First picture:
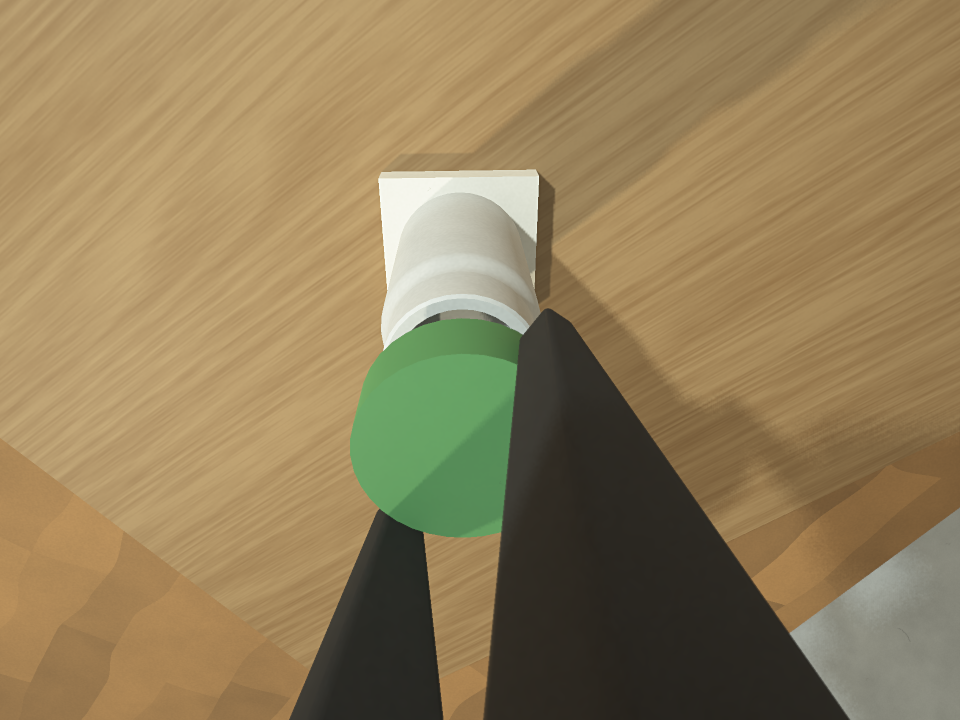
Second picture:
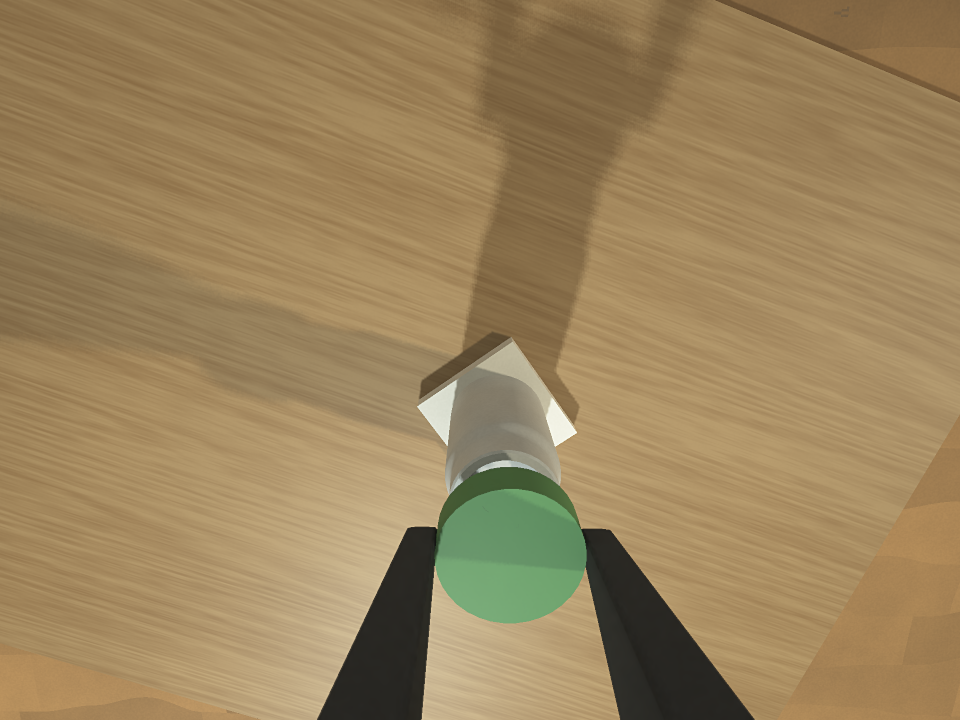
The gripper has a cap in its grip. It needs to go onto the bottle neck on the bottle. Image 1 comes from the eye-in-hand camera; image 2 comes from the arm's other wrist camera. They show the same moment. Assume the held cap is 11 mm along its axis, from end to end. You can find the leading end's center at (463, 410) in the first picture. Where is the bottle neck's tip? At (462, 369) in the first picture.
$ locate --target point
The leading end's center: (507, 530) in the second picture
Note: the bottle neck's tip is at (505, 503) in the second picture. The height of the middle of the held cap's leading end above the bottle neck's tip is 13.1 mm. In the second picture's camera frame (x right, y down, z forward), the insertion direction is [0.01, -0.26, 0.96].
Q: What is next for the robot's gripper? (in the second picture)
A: It's lined up and straight, so guide it straight on.
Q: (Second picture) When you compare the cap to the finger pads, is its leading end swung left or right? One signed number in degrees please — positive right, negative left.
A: 0
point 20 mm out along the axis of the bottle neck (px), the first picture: (463, 436)
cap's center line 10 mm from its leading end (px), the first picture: (463, 448)
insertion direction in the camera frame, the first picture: [-0.02, -0.49, 0.87]
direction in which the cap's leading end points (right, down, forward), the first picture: [-0.02, -0.48, 0.87]
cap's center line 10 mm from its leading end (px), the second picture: (510, 555)
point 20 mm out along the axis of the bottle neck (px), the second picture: (510, 547)
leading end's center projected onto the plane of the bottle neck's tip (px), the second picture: (505, 503)
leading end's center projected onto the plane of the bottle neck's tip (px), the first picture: (462, 369)
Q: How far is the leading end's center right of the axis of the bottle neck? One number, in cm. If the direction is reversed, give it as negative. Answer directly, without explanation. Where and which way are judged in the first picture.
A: 0.0
